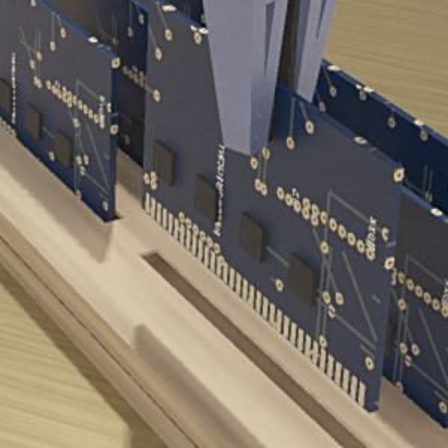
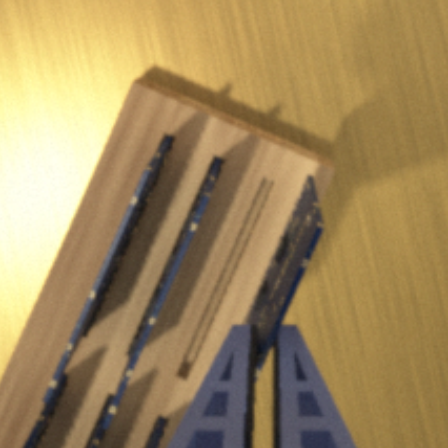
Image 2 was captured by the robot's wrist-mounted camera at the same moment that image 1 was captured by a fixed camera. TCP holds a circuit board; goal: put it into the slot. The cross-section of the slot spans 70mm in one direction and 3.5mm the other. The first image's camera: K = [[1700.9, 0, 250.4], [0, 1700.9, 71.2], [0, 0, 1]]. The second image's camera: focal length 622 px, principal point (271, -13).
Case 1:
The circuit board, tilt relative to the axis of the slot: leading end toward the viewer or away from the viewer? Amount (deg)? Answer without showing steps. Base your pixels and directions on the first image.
0.0°

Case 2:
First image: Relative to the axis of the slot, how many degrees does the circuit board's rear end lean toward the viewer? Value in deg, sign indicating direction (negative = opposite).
0.0

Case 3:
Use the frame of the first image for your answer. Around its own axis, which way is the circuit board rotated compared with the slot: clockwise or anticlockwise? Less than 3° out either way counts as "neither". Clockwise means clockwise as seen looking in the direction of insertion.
neither
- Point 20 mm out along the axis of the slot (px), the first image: (253, 242)
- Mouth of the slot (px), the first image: (247, 344)
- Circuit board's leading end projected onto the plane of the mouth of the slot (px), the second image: (264, 255)
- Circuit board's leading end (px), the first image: (248, 300)
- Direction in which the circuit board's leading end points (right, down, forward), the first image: [-0.06, 0.91, 0.41]
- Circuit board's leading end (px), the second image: (263, 281)
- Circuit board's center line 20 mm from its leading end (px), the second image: (262, 317)

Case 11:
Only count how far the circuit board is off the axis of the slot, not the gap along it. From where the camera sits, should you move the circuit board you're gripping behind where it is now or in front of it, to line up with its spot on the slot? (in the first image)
Behind

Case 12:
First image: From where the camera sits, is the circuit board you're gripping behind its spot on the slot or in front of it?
In front
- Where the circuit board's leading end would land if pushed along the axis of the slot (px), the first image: (242, 393)
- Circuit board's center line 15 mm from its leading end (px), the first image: (254, 218)
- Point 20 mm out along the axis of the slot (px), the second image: (220, 311)
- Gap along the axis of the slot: 17.7 mm

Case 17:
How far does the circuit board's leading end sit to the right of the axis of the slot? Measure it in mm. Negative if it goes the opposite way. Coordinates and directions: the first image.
-0.2

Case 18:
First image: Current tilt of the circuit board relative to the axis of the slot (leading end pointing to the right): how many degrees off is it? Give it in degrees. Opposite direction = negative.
-0.2

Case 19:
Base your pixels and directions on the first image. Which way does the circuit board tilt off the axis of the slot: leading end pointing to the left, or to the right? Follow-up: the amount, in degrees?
0.2° left
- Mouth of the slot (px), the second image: (225, 279)

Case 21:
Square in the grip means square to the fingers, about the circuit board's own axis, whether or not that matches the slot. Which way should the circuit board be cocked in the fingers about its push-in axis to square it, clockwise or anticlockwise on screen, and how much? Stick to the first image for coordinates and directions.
anticlockwise, 23.8°

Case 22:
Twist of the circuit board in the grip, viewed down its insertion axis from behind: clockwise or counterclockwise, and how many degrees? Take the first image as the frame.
Clockwise 23.8°
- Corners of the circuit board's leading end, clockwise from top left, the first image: (145, 212), (153, 210), (372, 407), (363, 410)

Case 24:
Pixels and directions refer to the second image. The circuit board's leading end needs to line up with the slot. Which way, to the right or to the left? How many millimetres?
11.8 mm left

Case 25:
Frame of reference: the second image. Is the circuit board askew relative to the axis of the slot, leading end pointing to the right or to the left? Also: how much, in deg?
0.1° right
